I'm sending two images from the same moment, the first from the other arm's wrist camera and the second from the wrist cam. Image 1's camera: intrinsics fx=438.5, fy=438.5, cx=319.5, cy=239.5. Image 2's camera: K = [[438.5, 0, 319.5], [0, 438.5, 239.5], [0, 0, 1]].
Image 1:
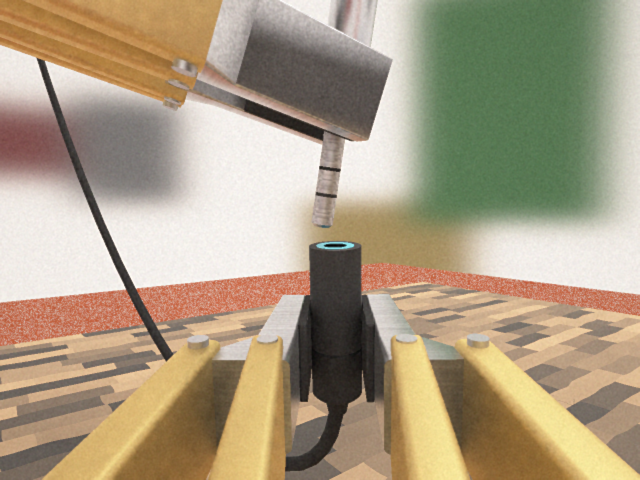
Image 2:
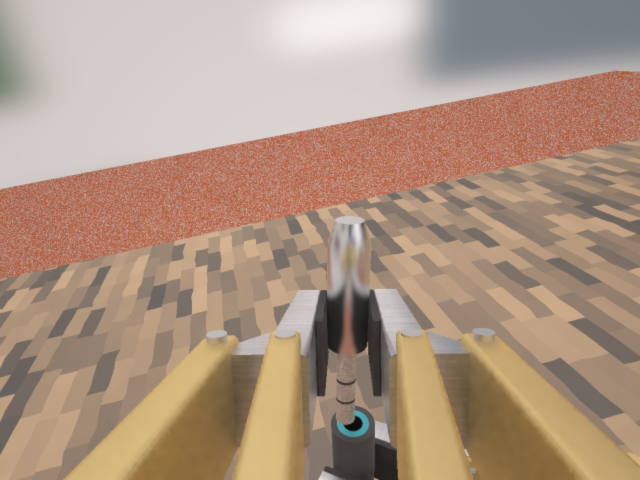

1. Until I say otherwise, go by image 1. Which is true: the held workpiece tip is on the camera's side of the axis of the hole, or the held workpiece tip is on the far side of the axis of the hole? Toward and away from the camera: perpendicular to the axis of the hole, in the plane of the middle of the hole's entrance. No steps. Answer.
Far side
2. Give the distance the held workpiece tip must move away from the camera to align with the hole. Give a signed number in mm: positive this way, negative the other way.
-1.3
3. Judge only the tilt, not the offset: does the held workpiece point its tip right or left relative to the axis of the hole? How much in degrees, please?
Left, 9°
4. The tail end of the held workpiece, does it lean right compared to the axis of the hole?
Yes
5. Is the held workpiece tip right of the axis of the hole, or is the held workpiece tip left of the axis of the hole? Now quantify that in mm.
Left, 3.9 mm
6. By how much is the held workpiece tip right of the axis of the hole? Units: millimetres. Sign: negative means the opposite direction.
-3.9
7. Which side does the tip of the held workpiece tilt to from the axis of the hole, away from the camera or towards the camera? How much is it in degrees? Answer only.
Towards, 1°
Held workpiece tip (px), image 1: [321, 226]
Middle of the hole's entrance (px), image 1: [335, 245]
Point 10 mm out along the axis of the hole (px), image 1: [334, 211]
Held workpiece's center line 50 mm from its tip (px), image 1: [347, 50]
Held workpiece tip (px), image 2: [345, 419]
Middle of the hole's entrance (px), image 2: [352, 423]
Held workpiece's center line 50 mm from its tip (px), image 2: [348, 286]
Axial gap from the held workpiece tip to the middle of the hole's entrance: 5.5 mm
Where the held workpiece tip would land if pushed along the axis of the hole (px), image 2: [345, 430]
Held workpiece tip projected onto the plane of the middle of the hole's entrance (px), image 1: [321, 244]
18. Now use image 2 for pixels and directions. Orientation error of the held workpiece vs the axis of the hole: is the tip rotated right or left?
Left
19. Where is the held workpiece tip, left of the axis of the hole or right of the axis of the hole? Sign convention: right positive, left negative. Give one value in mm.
-2.7
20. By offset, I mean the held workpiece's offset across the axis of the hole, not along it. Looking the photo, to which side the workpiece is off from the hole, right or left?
Left
